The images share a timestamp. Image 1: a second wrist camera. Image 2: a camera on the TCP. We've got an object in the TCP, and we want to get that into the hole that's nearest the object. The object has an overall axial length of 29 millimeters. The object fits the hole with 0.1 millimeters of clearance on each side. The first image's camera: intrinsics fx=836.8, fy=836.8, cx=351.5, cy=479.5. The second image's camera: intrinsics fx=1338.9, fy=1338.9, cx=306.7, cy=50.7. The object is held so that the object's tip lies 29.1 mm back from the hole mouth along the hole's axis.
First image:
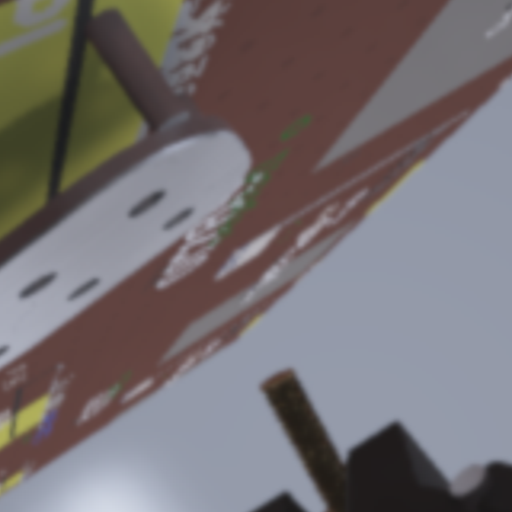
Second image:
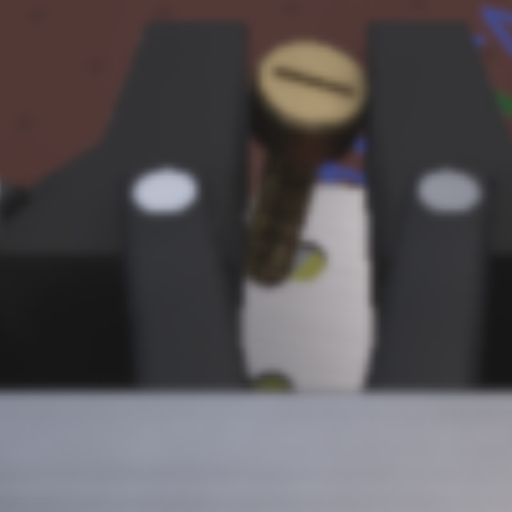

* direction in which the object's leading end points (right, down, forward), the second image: [-0.17, 0.71, 0.68]

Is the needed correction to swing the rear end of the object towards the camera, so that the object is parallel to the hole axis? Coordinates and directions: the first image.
yes

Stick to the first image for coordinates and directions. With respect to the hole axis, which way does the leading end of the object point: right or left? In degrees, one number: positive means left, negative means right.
-6
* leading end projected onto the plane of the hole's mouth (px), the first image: (154, 203)
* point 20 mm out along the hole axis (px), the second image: (267, 325)

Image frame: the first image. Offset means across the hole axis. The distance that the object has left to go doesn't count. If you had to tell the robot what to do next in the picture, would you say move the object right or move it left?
I'd say move it left.

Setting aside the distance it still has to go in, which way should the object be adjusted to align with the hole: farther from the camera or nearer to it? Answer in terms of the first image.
Nearer

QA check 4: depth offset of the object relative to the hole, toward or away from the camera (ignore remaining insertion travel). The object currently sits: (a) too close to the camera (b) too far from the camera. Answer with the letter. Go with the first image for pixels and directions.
b
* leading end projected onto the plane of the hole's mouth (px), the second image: (271, 374)
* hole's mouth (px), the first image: (146, 204)
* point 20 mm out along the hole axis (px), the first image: (233, 327)
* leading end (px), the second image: (265, 267)
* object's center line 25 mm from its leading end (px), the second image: (305, 113)
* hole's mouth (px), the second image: (271, 393)
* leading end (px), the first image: (276, 377)
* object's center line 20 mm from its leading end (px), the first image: (338, 491)
